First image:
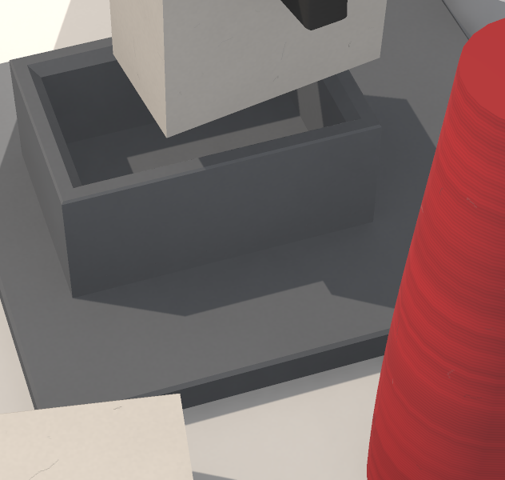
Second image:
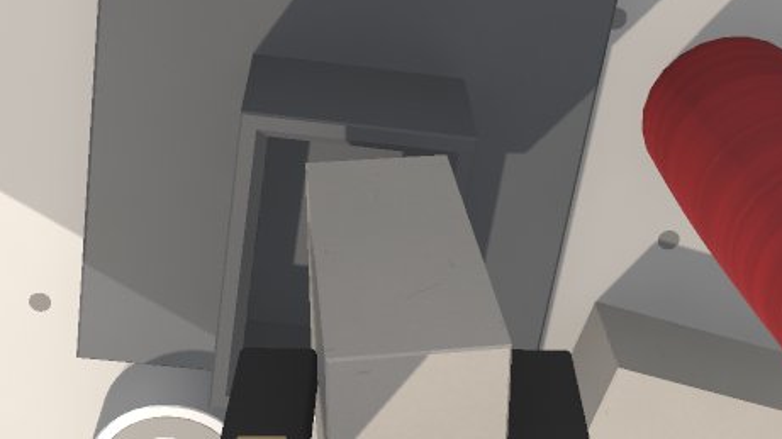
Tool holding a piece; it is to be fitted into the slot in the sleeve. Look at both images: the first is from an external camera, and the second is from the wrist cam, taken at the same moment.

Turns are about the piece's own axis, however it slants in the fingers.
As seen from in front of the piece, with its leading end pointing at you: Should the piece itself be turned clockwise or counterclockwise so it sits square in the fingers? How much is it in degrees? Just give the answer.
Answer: 0°
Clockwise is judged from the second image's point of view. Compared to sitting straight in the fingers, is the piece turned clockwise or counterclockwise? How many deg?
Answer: 0°
